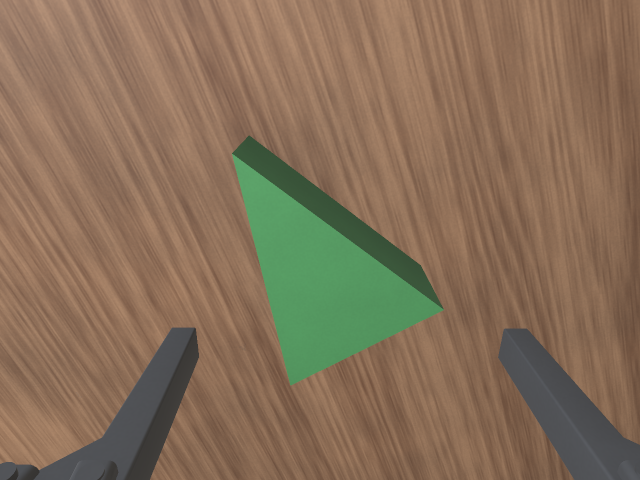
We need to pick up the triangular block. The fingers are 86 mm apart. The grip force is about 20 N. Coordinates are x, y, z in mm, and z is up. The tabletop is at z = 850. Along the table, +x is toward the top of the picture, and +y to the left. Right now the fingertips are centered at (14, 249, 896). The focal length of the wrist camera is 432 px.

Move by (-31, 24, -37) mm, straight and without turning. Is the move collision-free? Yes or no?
Yes

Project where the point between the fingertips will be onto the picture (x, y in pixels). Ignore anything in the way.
(280, 354)

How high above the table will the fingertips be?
10 mm
